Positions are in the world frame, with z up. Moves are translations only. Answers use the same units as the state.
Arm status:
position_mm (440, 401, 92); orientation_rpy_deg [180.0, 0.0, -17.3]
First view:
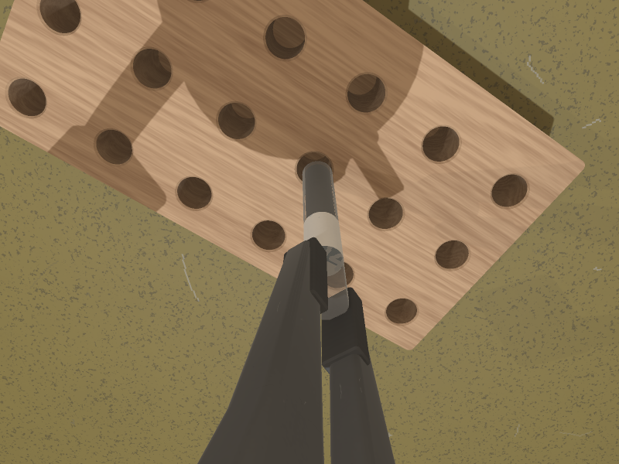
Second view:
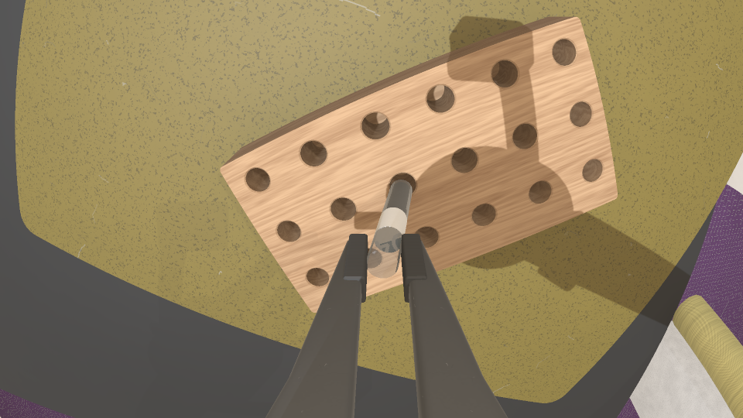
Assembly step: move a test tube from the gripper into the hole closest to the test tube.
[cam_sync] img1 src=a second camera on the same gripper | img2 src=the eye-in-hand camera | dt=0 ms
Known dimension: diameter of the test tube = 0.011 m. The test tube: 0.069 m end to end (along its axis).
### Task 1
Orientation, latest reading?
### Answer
[180.0, 0.0, -17.3]
